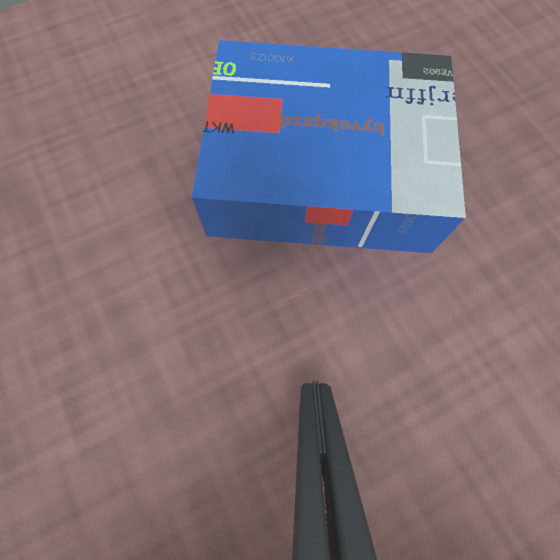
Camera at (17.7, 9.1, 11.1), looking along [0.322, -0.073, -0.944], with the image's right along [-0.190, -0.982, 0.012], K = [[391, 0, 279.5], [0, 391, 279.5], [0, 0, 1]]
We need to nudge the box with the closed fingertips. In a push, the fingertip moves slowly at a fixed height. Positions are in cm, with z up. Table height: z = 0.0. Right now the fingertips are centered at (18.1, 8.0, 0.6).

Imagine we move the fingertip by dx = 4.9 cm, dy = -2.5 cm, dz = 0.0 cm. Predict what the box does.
It slides, and turns counterclockwise by about 10° (seen from above).

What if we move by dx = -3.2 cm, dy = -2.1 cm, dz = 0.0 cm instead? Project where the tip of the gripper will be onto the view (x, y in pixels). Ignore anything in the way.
(429, 512)

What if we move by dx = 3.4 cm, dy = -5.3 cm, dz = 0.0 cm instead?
(465, 240)
